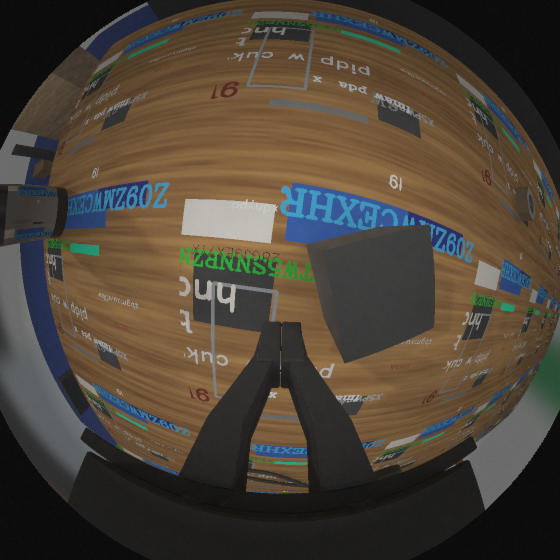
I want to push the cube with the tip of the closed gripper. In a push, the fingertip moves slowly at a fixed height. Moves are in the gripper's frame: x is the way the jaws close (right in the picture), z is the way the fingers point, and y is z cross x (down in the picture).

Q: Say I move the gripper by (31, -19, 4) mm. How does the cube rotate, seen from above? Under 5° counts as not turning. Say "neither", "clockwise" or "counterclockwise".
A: neither

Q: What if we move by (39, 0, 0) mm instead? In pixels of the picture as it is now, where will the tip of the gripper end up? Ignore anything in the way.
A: (357, 335)

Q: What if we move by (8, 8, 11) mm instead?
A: (296, 333)
